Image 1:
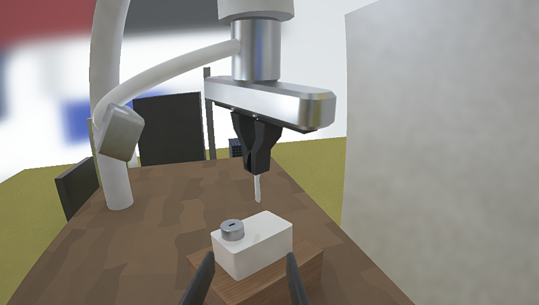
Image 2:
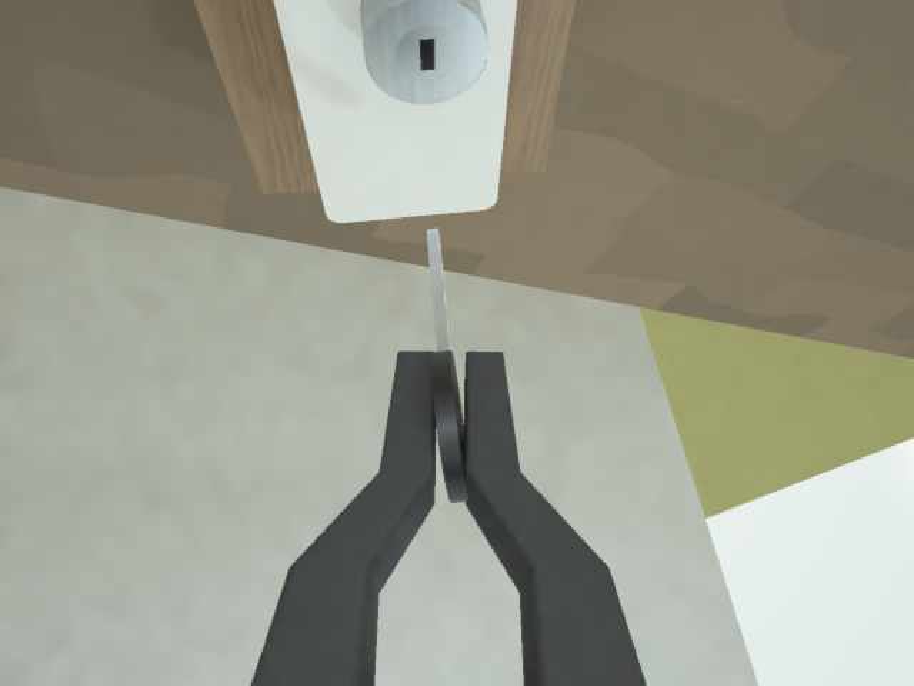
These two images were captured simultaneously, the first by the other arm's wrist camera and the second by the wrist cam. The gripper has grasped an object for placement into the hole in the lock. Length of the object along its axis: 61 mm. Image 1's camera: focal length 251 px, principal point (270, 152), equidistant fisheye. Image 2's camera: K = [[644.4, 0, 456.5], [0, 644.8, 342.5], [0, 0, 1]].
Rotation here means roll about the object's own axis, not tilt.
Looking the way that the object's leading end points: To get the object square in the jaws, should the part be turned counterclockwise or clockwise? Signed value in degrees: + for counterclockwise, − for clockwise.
-6

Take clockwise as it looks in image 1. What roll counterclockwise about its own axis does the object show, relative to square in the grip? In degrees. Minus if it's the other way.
+6

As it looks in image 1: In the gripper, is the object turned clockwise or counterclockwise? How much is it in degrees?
6° counterclockwise
